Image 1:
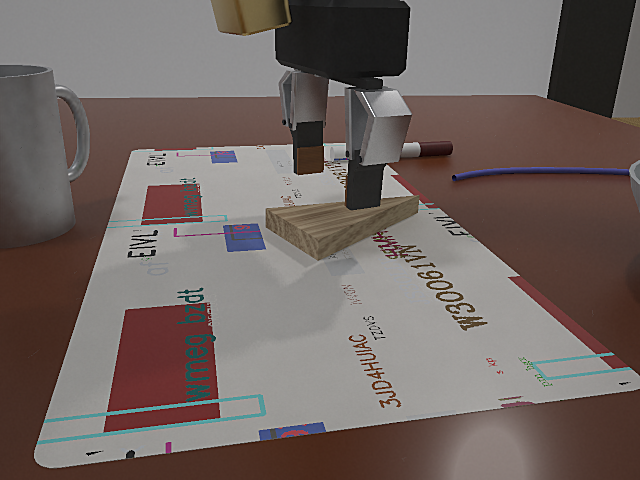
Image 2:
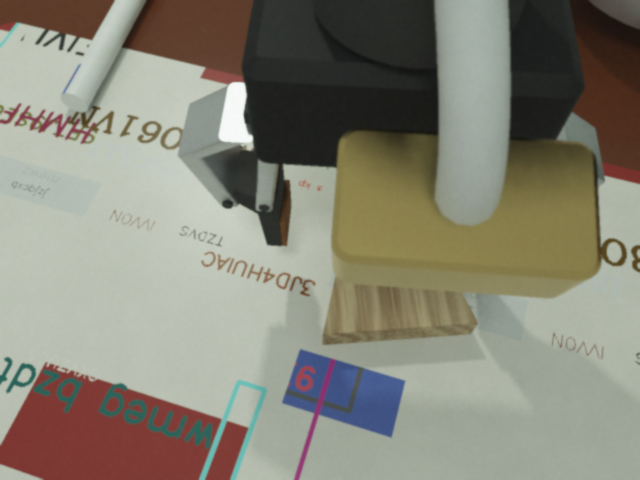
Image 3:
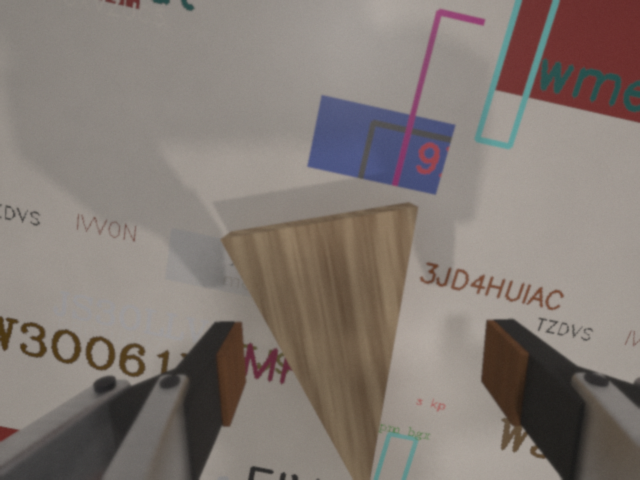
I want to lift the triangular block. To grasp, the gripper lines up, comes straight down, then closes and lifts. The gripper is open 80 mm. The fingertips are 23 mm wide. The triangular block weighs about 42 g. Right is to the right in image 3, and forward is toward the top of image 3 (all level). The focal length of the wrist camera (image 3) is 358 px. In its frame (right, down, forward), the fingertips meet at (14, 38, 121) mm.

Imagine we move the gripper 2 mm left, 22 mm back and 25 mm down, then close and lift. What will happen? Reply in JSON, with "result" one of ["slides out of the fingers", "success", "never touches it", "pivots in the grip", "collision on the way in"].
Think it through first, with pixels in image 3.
Open fingertips: (256, 369) and (447, 367)
Their height above the table: 7 mm
Way in: clear.
The fingers overlap it by 9 mm from their tips.
Width at the pads: 40 mm
Once gripped, the pads press on it about 15° from head-on.
Weight: about 42 g
Center of mass: (335, 319), 22 mm horizontally from the middle of where it's gripped
The pads can hold that.
Answer: {"result": "success"}
